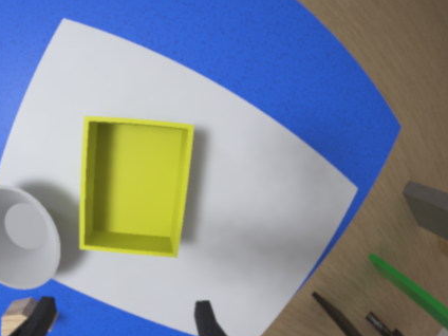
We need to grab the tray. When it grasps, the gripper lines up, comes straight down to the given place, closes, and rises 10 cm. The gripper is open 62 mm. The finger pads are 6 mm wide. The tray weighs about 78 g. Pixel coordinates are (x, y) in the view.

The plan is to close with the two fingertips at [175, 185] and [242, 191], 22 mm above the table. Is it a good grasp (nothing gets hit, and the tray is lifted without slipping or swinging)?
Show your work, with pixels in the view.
Way in: clear.
The fingers overlap it by 18 mm from their tips.
Width at the pads: 3 mm
Once gripped, the pads press on it head-on.
Weight: about 78 g
Center of mass: [134, 184], 41 mm horizontally from the middle of where it's gripped
The pads can hold that.
Answer: Yes
